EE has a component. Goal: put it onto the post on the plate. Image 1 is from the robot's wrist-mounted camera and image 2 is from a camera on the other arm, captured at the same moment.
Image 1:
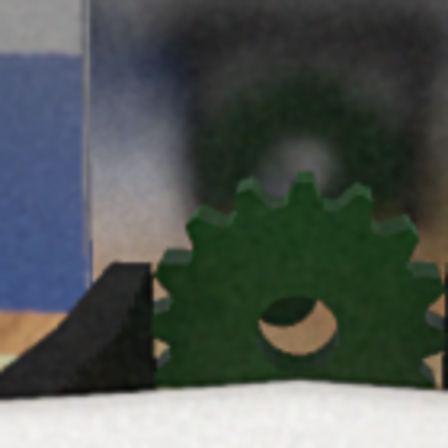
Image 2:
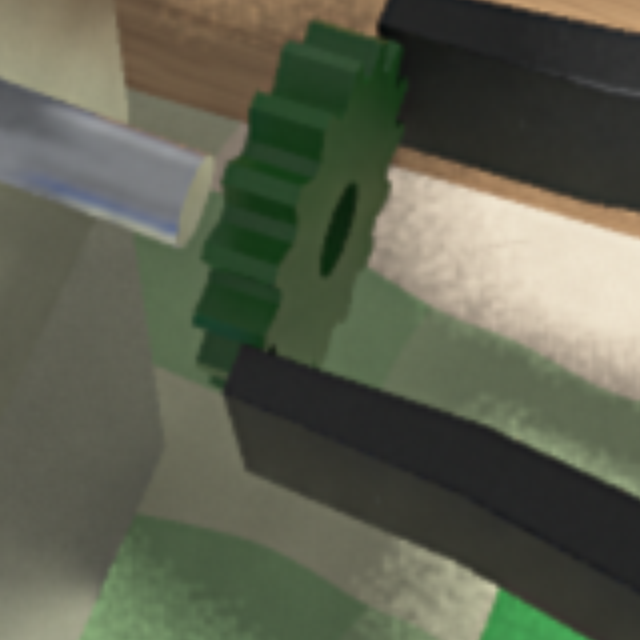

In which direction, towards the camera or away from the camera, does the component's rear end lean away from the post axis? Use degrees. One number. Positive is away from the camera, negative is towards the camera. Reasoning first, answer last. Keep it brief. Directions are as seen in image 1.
If it were straight, the component would be seen about 23° from end-on
It's seen about 17° from end-on
Its rear end leans 23 - 17 = 6° towards the camera, so its leading end points away from the camera
So: -6
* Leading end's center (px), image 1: [298, 316]
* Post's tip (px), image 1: [281, 294]
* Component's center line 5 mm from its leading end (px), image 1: [297, 328]
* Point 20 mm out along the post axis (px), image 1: [277, 356]
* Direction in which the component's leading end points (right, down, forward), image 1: [0.02, -0.23, 0.97]
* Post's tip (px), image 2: [195, 202]
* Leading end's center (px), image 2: [270, 207]
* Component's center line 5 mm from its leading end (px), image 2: [314, 222]
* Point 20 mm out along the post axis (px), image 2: [374, 268]
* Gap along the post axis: 7.5 mm
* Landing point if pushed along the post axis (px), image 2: [204, 183]
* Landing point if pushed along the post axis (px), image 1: [298, 294]
